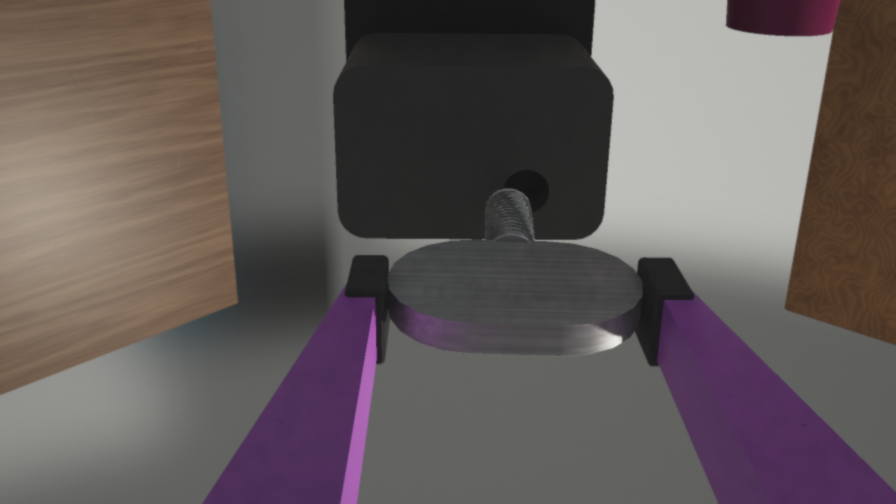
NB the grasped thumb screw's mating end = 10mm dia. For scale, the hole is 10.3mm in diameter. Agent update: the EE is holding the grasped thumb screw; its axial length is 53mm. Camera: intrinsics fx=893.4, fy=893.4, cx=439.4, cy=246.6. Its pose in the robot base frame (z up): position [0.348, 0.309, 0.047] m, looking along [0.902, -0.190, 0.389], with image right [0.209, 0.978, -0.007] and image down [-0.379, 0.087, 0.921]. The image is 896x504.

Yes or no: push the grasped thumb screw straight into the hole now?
No. Swing the grasped thumb screw's back end 3° to the right and 2° toward the viewer, pivoting on its leading end. Shift the grasped thumb screw 0.0046 m to the right. Then push it straight in.

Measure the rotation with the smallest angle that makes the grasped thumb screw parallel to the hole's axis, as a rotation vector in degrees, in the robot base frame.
[-1, -3, -2]

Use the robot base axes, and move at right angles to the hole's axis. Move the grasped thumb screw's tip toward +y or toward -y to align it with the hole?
+y

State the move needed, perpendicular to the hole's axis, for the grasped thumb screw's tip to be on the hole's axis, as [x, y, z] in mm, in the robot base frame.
[0.9, 4.5, -0.6]
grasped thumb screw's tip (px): [507, 208]
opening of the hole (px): [526, 192]
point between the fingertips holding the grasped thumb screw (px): [511, 291]
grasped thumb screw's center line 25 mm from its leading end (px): [511, 261]
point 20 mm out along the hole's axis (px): [534, 224]
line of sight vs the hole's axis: 20°
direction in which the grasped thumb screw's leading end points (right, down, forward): [0.04, -0.44, 0.90]
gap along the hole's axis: 0.0089 m
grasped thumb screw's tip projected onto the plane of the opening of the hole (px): [505, 194]
